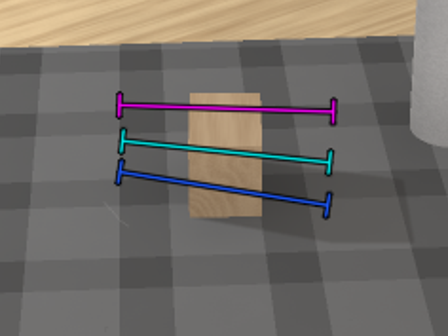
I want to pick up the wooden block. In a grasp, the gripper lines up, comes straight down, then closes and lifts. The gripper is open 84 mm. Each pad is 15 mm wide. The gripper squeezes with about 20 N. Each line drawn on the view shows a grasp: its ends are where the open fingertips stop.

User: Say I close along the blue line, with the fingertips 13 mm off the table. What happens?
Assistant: It's held firmly, and lifts cleanly.
